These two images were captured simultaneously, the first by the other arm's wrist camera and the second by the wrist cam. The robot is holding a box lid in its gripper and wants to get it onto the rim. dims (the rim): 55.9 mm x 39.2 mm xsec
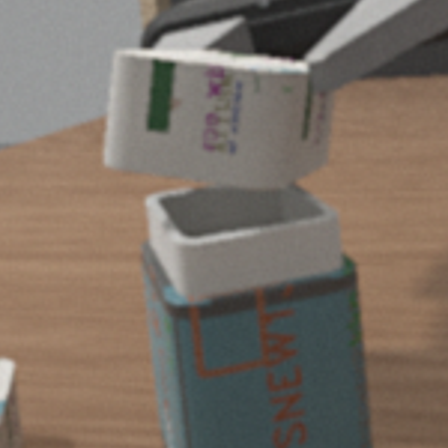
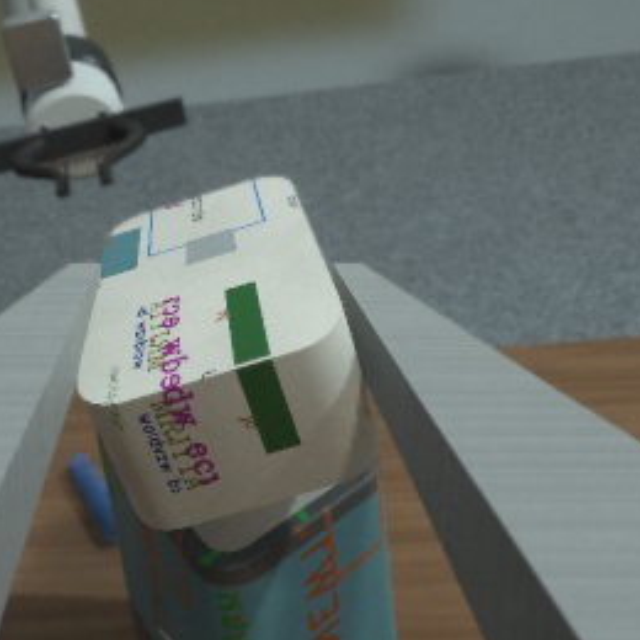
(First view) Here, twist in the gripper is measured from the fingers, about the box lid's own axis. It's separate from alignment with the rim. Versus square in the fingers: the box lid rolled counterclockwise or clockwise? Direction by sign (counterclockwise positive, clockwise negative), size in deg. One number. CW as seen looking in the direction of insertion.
2

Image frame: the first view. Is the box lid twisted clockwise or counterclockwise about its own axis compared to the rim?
Clockwise

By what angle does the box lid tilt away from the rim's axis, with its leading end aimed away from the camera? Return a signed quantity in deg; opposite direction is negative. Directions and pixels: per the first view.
-2

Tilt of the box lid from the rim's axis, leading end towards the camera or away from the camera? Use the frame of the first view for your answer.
Towards

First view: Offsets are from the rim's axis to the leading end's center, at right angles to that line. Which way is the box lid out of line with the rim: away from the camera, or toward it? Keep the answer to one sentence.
It is out of line away from the camera.

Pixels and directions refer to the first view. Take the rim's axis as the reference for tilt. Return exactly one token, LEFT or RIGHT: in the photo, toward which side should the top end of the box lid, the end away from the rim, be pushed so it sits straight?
LEFT

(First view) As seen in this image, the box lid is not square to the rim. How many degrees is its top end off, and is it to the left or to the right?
12 degrees, to the right
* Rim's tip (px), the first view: [236, 205]
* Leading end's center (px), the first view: [224, 164]
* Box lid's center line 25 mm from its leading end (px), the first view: [234, 69]
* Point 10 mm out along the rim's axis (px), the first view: [232, 166]
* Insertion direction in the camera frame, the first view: [0.08, 0.99, 0.12]
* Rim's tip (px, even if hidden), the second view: [217, 384]
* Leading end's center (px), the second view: [242, 375]
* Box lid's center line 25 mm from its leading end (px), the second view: [205, 276]
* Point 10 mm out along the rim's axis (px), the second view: [211, 345]
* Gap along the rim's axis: 8.5 mm
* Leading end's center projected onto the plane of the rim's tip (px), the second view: [247, 411]
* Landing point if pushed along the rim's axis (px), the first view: [227, 195]
